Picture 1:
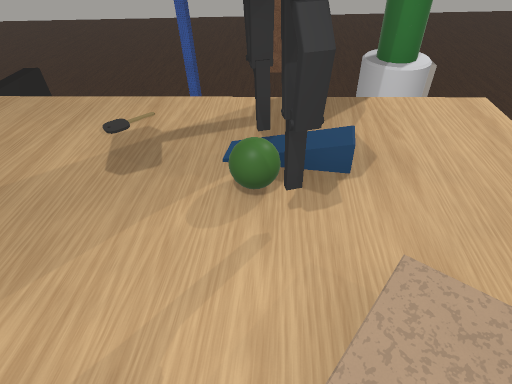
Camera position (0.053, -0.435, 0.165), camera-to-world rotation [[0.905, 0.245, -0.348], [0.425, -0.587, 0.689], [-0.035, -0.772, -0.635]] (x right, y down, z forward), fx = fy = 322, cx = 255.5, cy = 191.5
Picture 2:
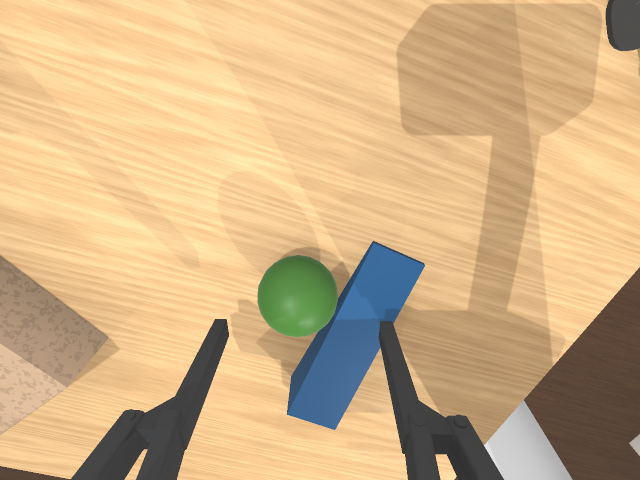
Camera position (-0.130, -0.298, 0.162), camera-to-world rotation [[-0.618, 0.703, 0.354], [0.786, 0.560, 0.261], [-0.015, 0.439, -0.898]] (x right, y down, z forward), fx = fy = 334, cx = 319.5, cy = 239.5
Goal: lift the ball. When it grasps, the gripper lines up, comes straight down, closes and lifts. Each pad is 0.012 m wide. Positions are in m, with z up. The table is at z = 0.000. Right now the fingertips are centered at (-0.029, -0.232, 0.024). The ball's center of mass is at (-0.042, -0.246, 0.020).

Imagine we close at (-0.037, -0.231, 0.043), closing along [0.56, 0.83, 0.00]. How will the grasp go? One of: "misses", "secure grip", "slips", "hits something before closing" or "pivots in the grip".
misses
